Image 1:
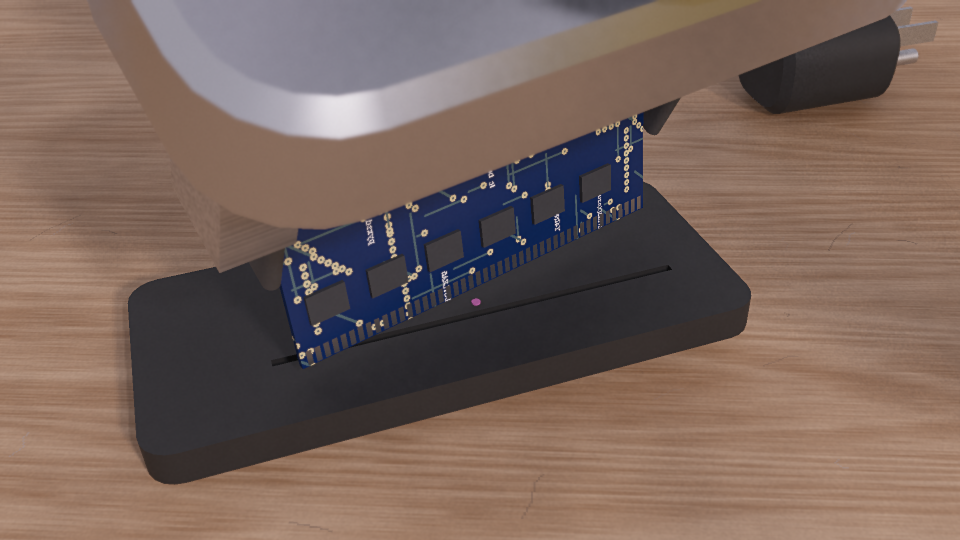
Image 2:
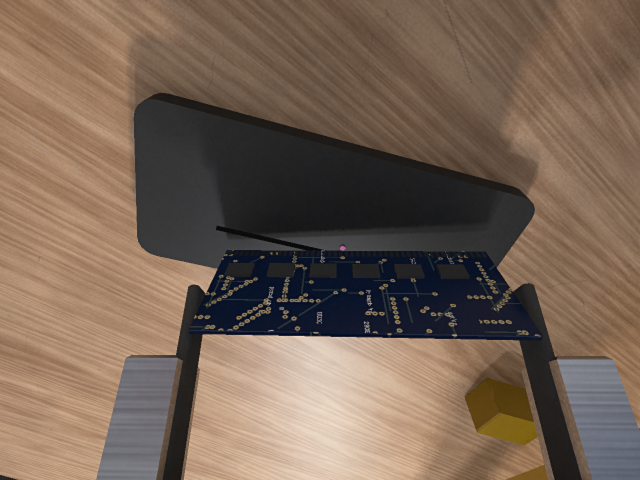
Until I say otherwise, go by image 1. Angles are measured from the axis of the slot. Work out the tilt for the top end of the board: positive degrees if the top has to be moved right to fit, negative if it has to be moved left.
+3°
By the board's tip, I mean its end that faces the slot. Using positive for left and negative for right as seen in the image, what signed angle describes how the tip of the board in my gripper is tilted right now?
-3°
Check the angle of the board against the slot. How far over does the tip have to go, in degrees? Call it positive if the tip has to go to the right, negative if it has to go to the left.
-3°
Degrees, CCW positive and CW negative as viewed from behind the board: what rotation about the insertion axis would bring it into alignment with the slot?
-16°
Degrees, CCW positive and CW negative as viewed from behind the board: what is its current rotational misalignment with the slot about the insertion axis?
16°
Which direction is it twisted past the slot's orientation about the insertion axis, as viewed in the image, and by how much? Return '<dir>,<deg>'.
counterclockwise,16
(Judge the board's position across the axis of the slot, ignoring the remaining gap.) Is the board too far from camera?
Yes
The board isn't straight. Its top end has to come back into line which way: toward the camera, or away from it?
toward
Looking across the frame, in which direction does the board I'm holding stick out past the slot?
To the right.
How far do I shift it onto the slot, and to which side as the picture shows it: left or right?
1.5 mm to the left
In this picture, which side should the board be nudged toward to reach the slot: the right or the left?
It should be nudged toward the left.
